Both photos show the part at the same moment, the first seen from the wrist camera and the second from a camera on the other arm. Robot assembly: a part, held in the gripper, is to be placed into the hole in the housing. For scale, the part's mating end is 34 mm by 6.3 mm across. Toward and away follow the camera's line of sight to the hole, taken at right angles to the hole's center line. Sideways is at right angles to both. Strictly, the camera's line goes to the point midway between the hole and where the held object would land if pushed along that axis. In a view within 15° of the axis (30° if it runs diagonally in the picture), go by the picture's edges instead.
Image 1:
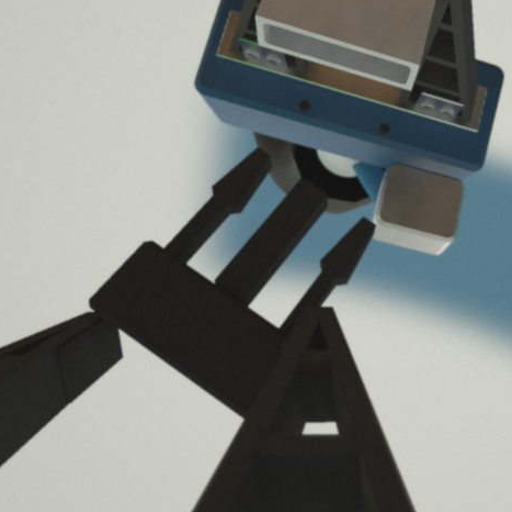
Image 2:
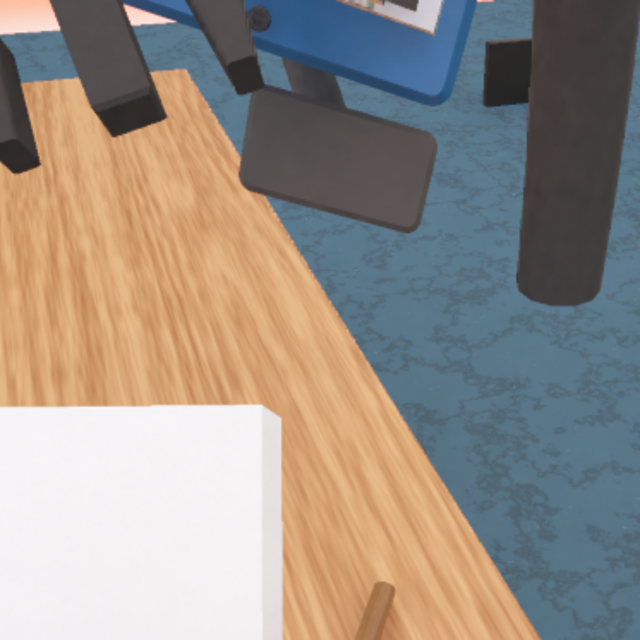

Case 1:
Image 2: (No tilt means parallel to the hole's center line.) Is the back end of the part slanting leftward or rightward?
It slants leftward.

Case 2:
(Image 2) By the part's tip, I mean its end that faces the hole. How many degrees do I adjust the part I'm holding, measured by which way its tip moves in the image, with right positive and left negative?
-19°

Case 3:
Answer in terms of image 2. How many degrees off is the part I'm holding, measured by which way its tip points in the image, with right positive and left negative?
19°

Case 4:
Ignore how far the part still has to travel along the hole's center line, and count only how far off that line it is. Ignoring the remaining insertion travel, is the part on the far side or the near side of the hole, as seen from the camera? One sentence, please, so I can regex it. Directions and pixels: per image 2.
It is on the near side.

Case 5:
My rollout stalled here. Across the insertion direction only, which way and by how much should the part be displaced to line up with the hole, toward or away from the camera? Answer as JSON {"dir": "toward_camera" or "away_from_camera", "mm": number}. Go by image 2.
{"dir": "away_from_camera", "mm": 5.0}

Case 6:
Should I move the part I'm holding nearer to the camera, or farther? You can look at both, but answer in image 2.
I should move it farther.

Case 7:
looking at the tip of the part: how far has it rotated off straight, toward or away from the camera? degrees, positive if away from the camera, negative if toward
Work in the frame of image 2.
-9°

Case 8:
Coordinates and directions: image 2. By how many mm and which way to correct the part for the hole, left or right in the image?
2.4 mm left
